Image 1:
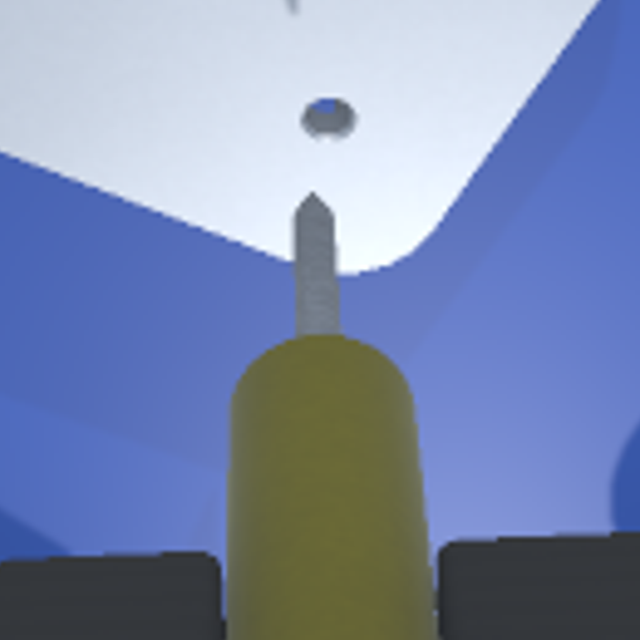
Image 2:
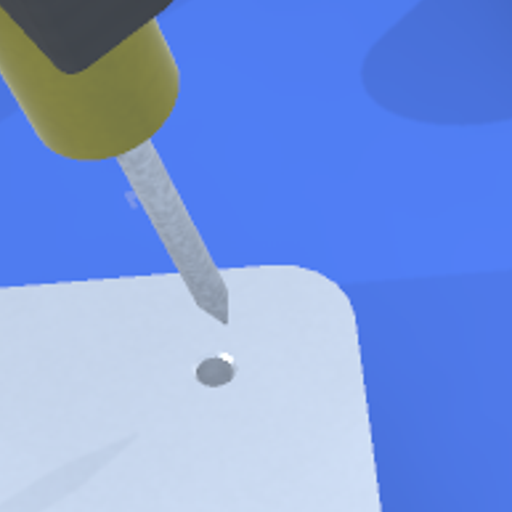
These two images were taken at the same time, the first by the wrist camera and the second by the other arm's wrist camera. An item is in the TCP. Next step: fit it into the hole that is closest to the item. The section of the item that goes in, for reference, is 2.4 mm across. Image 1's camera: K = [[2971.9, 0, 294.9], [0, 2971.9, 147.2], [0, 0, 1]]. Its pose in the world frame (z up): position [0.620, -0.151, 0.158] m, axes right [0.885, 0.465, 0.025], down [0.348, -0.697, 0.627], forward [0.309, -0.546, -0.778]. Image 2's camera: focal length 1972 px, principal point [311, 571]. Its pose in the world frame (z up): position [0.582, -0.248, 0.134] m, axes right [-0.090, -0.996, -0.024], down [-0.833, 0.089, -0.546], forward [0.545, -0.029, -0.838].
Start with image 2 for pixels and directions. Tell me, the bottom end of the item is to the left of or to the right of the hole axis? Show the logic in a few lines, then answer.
Tip at [225, 322], hole at [214, 369]
Gap along the axis ≈ 6.1 mm
Pushed straight in, it lands at [230, 375]
Its miss has a component of 15.5 px to the right
Scale that way ≈ 13.26 px/mm
Offset = 15.5 / 13.26 = 1.2 mm
Answer: right

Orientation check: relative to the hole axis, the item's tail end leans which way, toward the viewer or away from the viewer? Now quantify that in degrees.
toward, 8 degrees

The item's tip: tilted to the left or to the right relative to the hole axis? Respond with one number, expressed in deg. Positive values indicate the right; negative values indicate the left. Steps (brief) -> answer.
Tip at [225, 322]
20 mm back along its center line: [140, 162]
If it were straight, that would be at [206, 119]
The difference has a component of 70.3 px to the left
At about 15.63 px/mm, that's 70.3 / 15.63 = 4.5 mm
Its tail end leans asin(4.5 / 20) = 13° that way, so its tip points to the right
Answer: 13

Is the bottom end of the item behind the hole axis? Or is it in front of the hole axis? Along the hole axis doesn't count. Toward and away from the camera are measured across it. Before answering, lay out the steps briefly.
Image 2: tip at [225, 322], hole at [214, 369]
Image 1: tip at [312, 194], hole at [328, 119]
Let g be the gap along the axis, d the offset away from image 2's camera, and s the offset to the right in image 2
s ≈ 1.2 mm
In image 2 it looks 3.3 mm out along the axis: 0.63 g + 0.78 d = 3.3
In image 1 it looks -1.2 mm across the axis (right is positive): 0.87 d - 0.5 s = -1.2
Solving: g = 6.1 mm, d = -0.7 mm
Answer: in front
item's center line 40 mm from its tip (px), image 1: [328, 553]
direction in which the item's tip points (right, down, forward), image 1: [-0.01, -0.40, 0.91]
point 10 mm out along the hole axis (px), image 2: [205, 280]
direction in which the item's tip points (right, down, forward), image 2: [0.23, 0.40, 0.89]
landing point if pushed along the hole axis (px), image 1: [309, 129]

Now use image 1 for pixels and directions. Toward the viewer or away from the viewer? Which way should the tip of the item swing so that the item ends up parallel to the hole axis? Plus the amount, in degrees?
toward, 15 degrees

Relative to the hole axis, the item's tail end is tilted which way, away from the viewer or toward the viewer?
toward
